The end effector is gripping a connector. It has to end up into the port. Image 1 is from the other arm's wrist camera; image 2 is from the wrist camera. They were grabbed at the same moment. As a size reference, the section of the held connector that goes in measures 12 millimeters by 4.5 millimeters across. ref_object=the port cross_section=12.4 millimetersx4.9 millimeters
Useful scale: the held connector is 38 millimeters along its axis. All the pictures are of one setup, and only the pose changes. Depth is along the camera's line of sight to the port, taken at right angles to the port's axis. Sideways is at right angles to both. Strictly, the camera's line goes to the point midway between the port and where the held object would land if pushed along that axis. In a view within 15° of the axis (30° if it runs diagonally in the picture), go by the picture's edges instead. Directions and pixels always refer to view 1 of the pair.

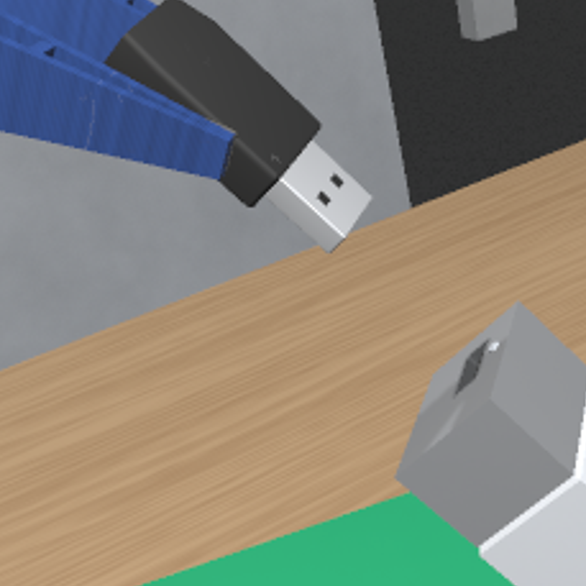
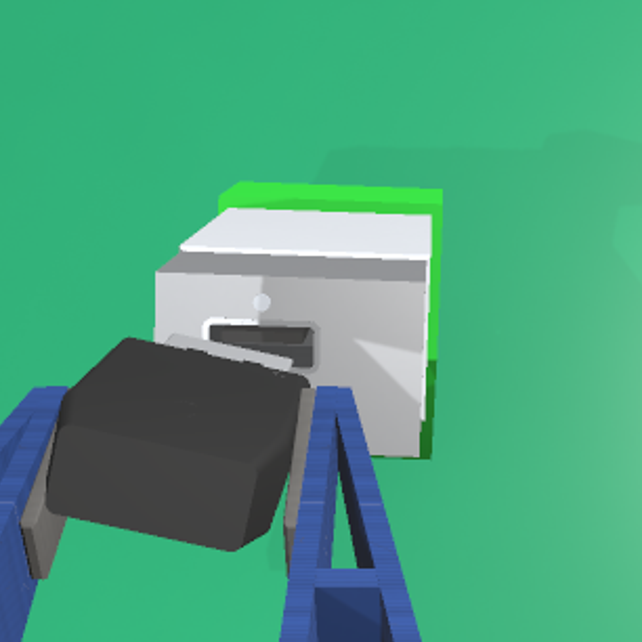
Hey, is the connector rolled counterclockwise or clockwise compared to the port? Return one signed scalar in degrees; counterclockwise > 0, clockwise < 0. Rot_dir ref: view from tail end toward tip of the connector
-11

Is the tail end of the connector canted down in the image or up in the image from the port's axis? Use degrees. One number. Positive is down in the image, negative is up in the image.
0

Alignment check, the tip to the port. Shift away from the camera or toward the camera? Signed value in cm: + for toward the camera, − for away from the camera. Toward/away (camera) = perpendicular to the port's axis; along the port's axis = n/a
-0.19

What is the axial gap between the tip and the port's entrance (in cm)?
2.81 cm

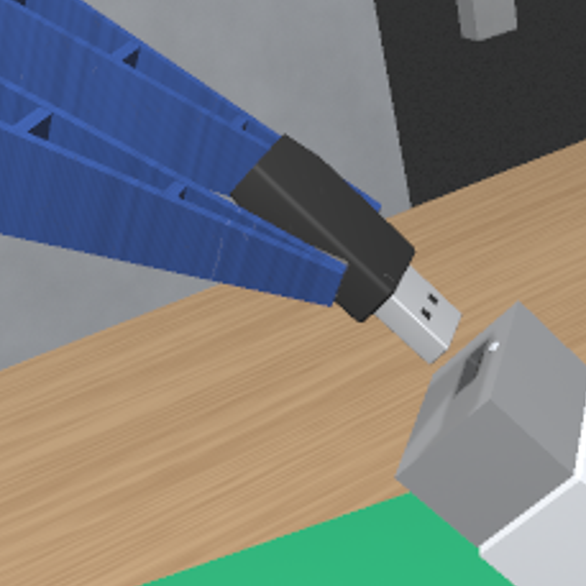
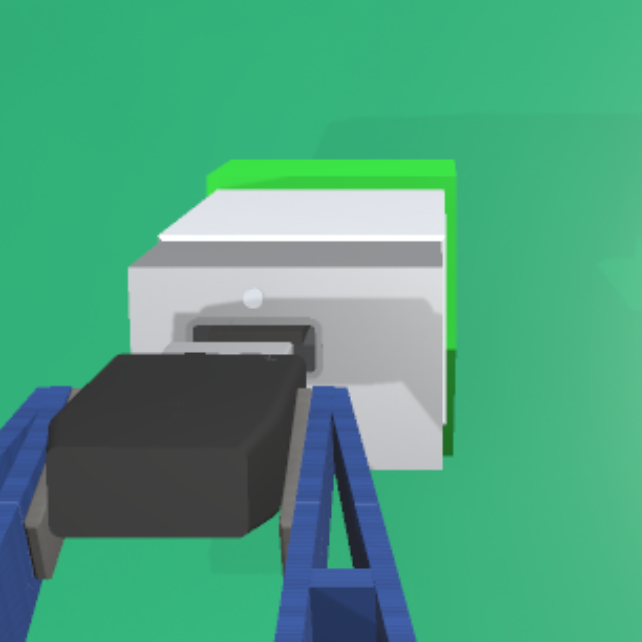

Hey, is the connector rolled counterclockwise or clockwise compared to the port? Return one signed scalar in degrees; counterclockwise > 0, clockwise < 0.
0

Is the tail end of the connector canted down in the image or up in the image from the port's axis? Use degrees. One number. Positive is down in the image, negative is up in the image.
0

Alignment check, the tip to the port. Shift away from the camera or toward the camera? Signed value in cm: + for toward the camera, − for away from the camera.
0.14

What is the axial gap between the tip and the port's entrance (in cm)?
0.56 cm

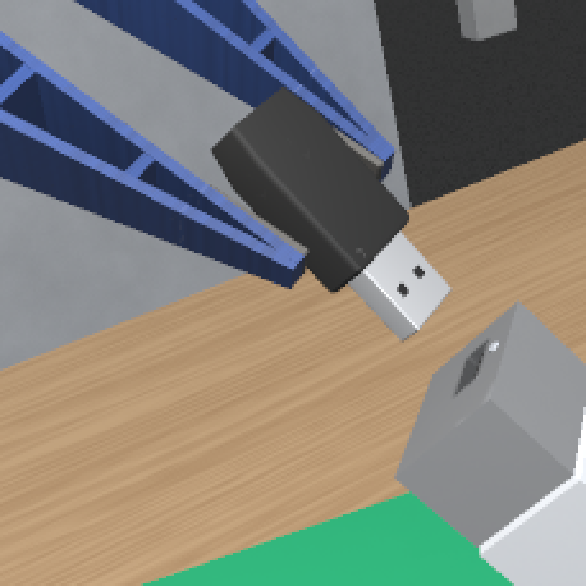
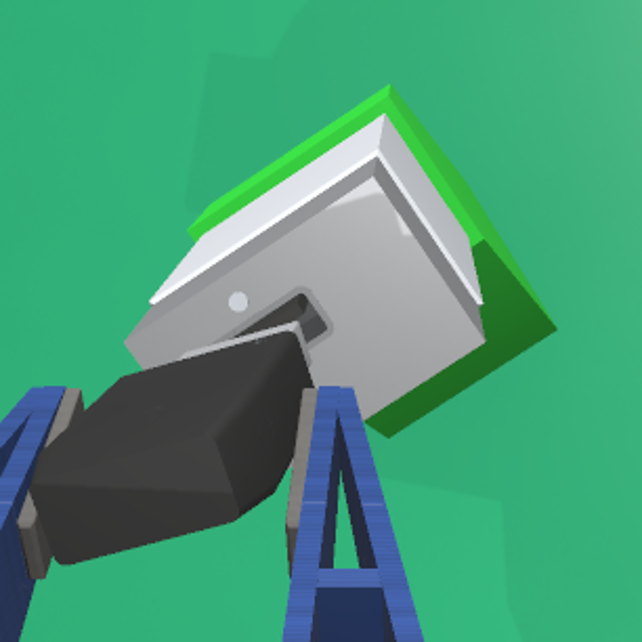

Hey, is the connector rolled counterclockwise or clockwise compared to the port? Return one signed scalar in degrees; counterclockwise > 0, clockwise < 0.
-17

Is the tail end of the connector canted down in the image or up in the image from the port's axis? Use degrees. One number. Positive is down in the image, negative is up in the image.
-5

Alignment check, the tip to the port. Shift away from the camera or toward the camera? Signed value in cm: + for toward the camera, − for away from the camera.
-0.07

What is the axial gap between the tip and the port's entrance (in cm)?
1.07 cm

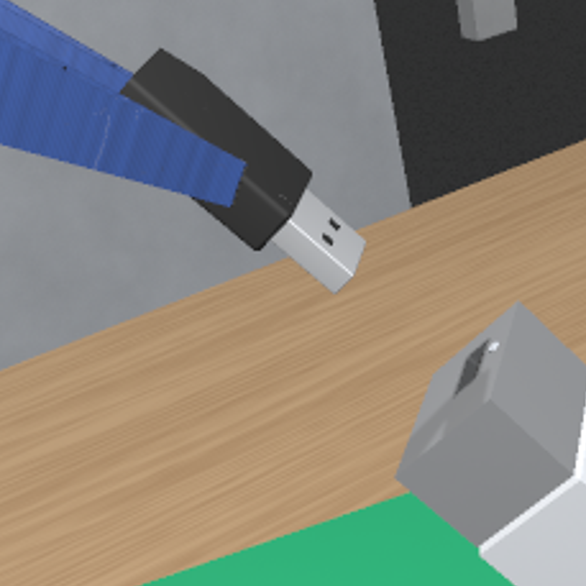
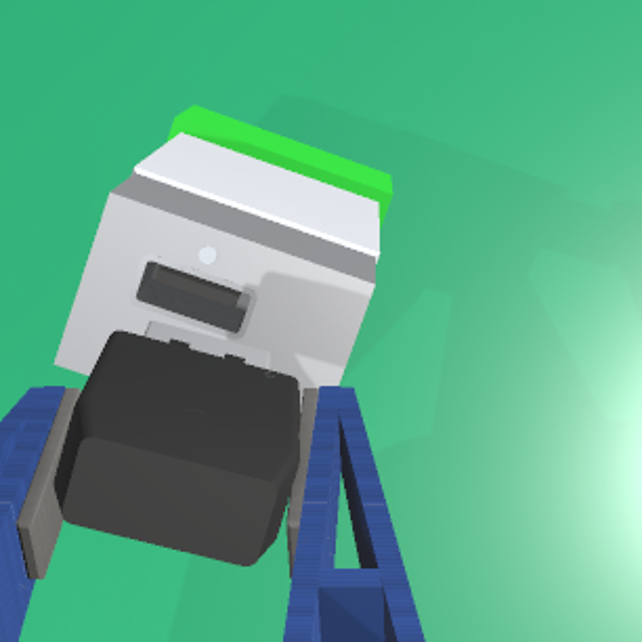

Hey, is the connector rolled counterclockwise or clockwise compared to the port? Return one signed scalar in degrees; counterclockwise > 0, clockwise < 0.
3

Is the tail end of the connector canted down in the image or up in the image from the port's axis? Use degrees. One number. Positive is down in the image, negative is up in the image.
2

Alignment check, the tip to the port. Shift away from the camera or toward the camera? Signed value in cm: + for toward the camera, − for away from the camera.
-0.39

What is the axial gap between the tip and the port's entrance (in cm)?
2.43 cm

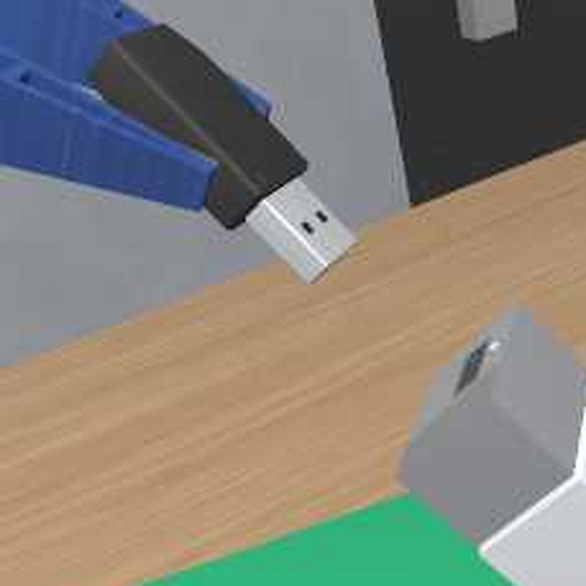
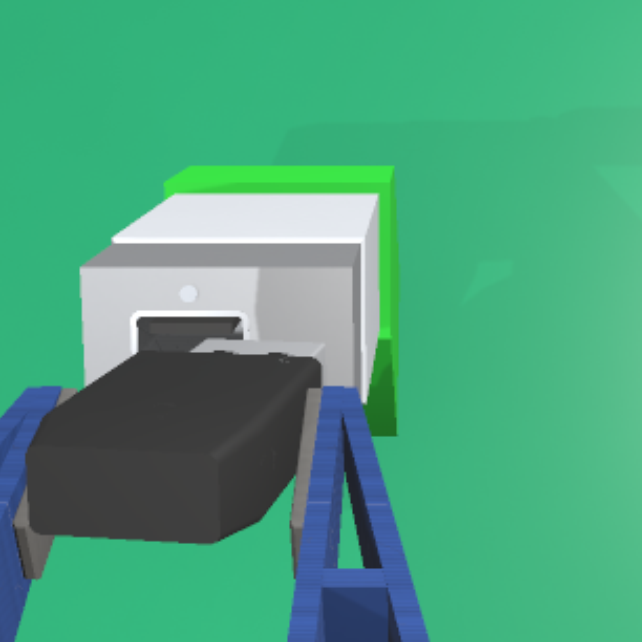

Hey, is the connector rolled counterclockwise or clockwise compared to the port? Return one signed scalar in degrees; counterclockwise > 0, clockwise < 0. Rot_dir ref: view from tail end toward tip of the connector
0

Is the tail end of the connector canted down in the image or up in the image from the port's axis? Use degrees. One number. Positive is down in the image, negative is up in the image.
-4

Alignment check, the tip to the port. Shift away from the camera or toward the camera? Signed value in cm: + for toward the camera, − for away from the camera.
-1.26

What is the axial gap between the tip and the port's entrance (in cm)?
2.75 cm
